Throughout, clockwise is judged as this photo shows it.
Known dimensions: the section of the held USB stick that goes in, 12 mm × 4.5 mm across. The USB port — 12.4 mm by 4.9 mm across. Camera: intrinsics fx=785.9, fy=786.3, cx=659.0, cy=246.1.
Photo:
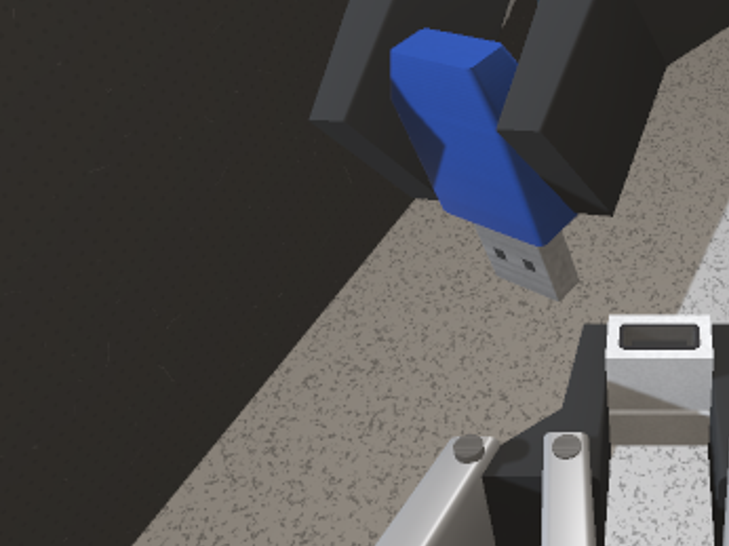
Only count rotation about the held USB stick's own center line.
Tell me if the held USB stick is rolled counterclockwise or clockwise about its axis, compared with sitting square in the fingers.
Clockwise
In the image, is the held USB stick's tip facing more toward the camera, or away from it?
Away
